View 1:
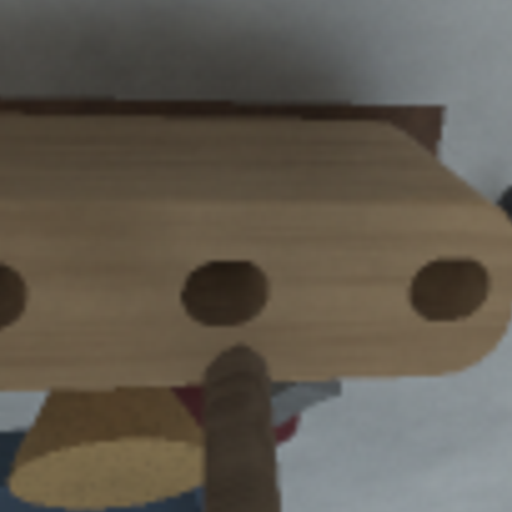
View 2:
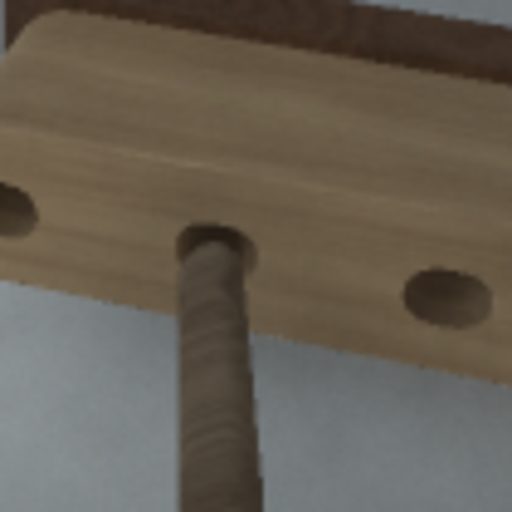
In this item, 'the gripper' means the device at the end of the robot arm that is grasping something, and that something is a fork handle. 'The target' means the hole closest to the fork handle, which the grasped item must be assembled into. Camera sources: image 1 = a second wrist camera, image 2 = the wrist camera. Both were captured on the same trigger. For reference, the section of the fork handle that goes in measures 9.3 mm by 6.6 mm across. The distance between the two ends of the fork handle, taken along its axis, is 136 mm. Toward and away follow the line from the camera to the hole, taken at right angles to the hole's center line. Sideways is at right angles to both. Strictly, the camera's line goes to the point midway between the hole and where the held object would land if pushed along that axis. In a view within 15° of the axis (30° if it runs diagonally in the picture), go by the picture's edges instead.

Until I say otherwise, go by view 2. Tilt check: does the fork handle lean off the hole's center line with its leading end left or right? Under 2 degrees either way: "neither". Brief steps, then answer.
Leading end at (209, 254)
30 mm back along its center line: (216, 390)
If it were straight, that would be at (164, 401)
The difference has a component of 45.9 px right
At about 8.22 px/mm, that's 45.9 / 8.22 = 5.6 mm
Its back end leans asin(5.6 / 30) = 11° that way, so its leading end points left
Answer: left
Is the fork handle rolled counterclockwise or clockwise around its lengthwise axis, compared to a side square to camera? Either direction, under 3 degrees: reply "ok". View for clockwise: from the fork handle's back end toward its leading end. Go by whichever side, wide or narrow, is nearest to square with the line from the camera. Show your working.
Across its leading end, its midline runs from (192, 261) to (227, 247)
Square to the camera, that would run from (190, 255) to (229, 253)
So it's rolled about 22° counterclockwise
Answer: counterclockwise
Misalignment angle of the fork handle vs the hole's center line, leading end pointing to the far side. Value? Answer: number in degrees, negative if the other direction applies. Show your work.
Leading end at (209, 254)
30 mm back along its center line: (216, 390)
If it were straight, that would be at (164, 401)
The difference has a component of 22.0 px to the near side
At about 5.99 px/mm, that's 22.0 / 5.99 = 3.7 mm
Its back end leans asin(3.7 / 30) = 7° that way, so its leading end points to the far side
Answer: 7
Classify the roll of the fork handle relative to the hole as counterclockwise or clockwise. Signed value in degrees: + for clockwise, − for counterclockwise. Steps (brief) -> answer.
Across its leading end, its midline runs from (192, 261) to (227, 247)
Matched to the hole, that would run from (191, 253) to (228, 256)
So it's rolled about 30° counterclockwise
Answer: -30
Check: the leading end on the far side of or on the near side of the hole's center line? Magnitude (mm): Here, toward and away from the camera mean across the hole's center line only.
6.1 mm to the near side
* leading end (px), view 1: (235, 358)
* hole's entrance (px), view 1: (225, 293)
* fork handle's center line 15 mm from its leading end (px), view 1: (238, 422)
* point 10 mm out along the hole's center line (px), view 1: (242, 323)
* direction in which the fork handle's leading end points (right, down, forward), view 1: [0.00, -0.42, 0.91]
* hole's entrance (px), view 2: (216, 253)
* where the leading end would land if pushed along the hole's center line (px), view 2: (220, 220)
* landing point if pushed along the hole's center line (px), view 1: (222, 331)
